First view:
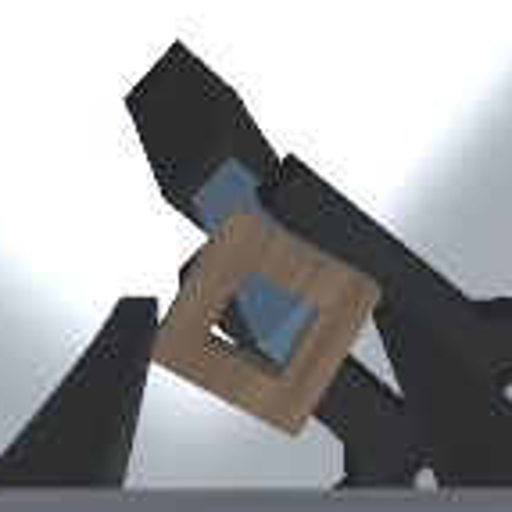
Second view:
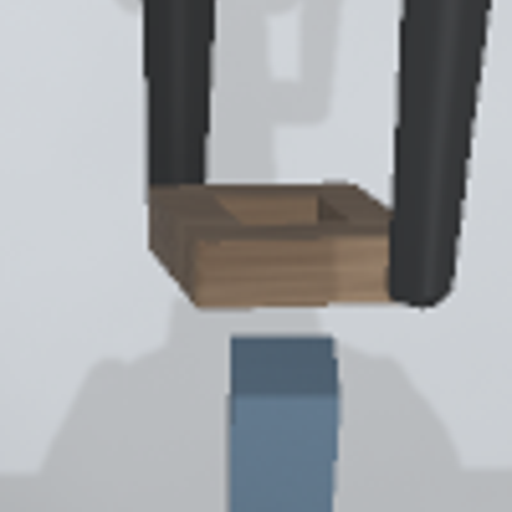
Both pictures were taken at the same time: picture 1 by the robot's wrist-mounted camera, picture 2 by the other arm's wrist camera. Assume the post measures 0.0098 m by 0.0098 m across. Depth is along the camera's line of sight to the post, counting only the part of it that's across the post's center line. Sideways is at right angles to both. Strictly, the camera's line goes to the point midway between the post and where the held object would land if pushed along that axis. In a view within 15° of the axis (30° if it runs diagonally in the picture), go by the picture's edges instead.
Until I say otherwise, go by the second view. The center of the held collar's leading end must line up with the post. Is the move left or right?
Right
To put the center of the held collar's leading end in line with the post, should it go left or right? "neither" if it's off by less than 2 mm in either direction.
neither
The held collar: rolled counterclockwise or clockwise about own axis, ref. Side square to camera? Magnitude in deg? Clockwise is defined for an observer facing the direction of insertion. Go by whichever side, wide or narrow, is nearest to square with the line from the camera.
Counterclockwise, 17°
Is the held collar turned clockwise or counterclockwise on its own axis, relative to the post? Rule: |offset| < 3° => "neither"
Counterclockwise
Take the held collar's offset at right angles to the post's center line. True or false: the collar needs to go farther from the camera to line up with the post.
False
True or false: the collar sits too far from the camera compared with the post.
True
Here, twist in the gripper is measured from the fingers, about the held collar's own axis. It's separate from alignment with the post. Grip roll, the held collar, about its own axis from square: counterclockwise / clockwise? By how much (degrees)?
Clockwise, 29°
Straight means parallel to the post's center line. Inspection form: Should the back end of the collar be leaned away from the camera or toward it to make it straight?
The back end should be leaned 16° toward the camera.
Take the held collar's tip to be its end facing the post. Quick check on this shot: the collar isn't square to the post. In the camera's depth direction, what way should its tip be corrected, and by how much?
Away from the camera, 16°
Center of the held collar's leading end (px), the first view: [262, 313]
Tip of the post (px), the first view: [309, 341]
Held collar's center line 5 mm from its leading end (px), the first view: [263, 322]
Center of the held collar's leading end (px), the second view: [279, 273]
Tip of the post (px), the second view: [284, 365]
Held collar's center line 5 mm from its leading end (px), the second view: [282, 223]
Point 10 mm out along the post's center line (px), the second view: [288, 274]
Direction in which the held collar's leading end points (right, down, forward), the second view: [-0.03, 0.87, 0.48]
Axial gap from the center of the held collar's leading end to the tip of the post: 3.9 mm
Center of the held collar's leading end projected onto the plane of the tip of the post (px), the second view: [278, 307]
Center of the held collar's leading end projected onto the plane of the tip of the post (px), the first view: [256, 300]
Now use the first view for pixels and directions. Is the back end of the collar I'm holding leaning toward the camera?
Yes.
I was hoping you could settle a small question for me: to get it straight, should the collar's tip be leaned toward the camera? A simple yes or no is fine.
Yes
